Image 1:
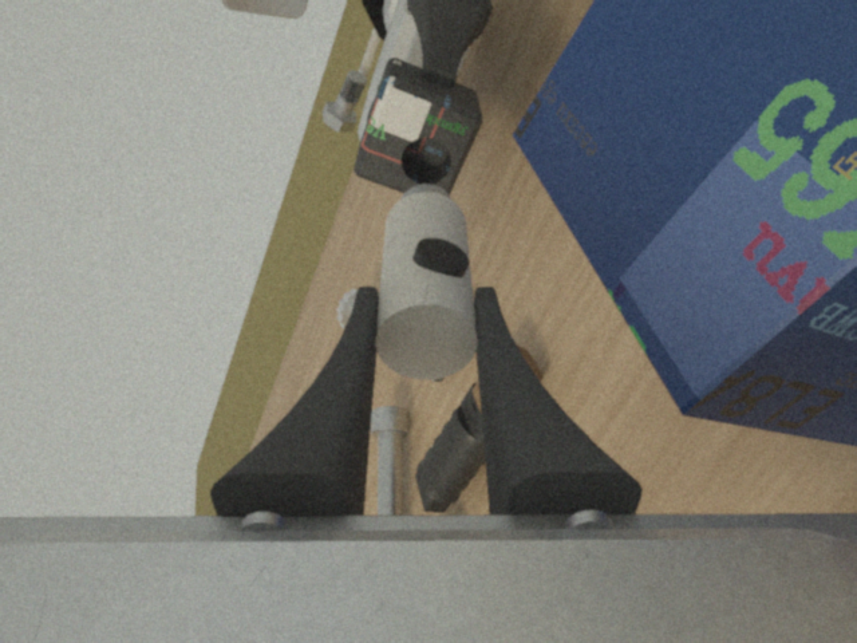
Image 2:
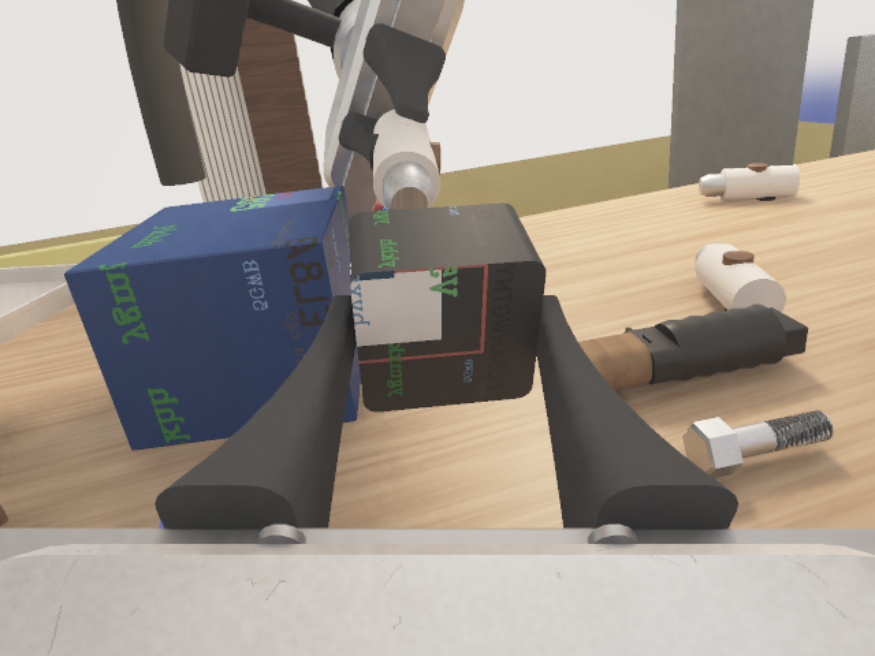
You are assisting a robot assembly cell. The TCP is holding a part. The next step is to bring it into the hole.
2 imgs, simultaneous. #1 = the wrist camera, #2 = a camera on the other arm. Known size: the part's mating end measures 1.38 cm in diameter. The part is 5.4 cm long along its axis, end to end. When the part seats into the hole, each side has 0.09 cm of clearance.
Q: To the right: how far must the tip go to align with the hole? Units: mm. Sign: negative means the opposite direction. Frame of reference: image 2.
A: 4.2

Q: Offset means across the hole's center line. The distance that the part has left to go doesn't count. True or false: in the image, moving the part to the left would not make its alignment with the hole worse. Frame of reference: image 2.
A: False

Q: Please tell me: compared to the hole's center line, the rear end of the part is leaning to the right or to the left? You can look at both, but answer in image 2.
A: right

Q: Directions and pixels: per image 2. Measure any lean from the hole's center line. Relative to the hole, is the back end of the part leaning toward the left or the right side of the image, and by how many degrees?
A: Toward the right side, 2 degrees

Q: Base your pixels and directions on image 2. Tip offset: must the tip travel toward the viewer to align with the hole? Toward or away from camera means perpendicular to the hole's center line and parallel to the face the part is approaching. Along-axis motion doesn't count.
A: no

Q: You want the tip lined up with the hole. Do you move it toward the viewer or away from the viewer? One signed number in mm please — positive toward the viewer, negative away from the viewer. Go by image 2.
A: -2.7

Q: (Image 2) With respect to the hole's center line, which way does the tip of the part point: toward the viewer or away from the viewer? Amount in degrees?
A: toward, 1°
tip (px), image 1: (426, 201)
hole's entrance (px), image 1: (426, 161)
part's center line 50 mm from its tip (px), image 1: (426, 331)
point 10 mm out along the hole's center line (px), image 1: (426, 175)
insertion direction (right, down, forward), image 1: [-0.01, -0.60, 0.80]
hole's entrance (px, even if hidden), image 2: (446, 286)
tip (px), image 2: (409, 204)
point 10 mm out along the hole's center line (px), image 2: (440, 262)
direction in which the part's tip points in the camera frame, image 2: [0.10, 0.58, -0.81]
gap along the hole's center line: 37.7 mm
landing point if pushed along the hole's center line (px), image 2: (425, 281)
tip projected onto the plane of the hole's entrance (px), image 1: (425, 146)
